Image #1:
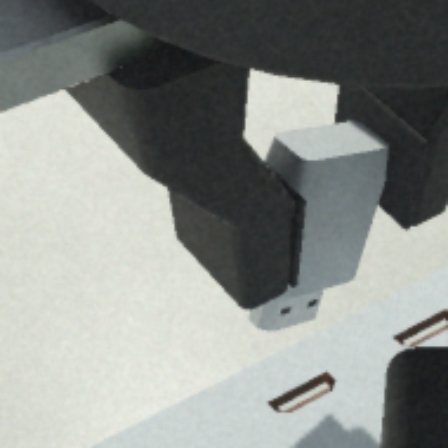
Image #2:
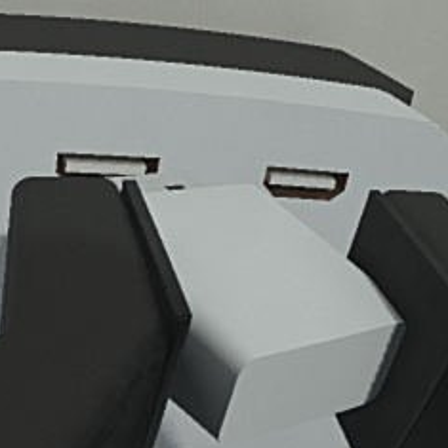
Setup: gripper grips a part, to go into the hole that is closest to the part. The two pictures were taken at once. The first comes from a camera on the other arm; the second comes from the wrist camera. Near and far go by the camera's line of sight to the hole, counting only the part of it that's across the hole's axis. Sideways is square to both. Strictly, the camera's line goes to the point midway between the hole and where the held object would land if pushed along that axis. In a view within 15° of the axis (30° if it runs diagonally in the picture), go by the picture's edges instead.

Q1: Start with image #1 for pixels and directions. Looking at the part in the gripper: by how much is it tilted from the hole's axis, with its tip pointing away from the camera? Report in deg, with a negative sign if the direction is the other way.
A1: -8.0

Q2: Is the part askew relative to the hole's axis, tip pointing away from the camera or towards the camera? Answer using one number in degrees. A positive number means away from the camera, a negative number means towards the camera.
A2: -8.0

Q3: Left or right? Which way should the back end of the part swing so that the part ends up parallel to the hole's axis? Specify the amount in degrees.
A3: left, 11.9°

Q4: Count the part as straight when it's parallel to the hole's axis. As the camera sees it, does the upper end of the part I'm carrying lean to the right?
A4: Yes

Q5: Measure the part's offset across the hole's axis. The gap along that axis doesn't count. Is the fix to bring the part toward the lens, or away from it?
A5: Toward the lens, 2.9 mm.

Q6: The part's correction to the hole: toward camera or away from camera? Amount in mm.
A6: Toward camera, 2.9 mm.

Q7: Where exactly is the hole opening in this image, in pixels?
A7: (304, 394)

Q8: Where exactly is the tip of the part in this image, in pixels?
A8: (286, 319)

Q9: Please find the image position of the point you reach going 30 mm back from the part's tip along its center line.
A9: (326, 164)

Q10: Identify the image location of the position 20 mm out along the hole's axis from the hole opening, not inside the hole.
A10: (306, 317)

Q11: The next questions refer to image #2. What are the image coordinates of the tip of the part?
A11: (131, 192)

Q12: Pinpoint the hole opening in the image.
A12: (107, 171)

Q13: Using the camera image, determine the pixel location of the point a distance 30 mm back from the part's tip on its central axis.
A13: (290, 352)

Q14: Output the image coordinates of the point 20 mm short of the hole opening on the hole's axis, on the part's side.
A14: (142, 241)

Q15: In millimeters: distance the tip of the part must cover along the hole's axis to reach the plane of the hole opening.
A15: 16.7 mm

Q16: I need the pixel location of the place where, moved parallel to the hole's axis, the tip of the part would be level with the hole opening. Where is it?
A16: (102, 140)

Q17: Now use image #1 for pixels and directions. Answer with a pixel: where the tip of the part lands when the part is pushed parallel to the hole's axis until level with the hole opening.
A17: (286, 382)

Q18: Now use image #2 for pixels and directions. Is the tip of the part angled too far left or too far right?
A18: Too far left

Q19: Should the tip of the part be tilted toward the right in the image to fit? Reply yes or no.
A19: yes
